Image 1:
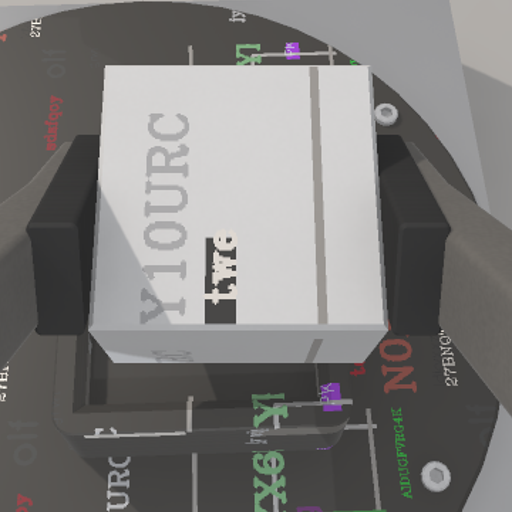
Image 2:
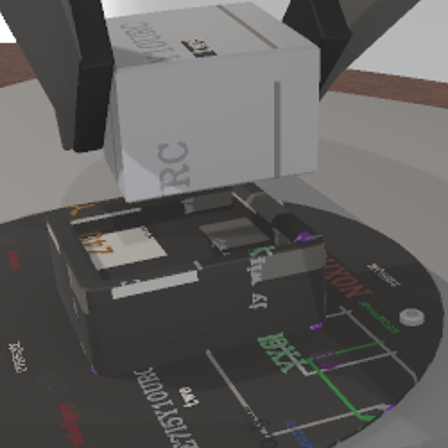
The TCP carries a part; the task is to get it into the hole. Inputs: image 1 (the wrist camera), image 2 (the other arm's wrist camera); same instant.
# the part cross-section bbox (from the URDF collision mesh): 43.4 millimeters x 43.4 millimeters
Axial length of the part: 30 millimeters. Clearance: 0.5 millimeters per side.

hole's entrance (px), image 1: (200, 287)
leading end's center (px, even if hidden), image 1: (238, 244)
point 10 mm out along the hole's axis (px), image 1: (198, 268)
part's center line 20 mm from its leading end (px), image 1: (238, 209)
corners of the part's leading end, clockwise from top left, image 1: (130, 140), (346, 140), (357, 359), (119, 359)
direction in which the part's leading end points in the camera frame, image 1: [0.00, 0.38, 0.93]
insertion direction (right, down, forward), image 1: [0.00, 0.49, 0.87]
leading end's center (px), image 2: (197, 151)
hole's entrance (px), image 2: (174, 224)
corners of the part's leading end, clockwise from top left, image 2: (95, 135), (252, 111), (312, 172), (129, 203)
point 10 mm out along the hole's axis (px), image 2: (170, 185)
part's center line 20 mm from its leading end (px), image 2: (193, 72)
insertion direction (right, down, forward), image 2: [0.04, 0.84, 0.55]
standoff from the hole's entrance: 17 mm
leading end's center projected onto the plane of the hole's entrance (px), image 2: (202, 216)
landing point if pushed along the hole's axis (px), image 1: (238, 278)

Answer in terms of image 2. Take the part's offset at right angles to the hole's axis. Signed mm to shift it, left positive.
7 mm

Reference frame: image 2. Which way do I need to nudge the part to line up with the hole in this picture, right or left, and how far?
Left, 7 mm

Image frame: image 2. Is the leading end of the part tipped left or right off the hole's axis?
left

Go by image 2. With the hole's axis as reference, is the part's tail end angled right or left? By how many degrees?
2° right

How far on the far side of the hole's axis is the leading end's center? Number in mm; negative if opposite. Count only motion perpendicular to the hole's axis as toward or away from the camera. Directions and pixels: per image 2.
+4

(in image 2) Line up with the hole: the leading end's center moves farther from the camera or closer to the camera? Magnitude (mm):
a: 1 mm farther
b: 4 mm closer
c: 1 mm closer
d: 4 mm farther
b

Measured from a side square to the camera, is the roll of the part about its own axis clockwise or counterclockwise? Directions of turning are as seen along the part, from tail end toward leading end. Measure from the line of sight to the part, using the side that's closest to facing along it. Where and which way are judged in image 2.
counterclockwise

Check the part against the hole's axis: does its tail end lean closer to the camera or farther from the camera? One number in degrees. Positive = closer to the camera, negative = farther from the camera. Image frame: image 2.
+7

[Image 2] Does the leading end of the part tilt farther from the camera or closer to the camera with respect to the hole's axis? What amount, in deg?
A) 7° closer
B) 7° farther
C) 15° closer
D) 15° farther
B

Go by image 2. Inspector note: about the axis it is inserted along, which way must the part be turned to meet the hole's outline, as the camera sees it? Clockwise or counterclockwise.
counterclockwise

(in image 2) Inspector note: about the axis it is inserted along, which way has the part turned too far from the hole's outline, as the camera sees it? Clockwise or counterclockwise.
clockwise
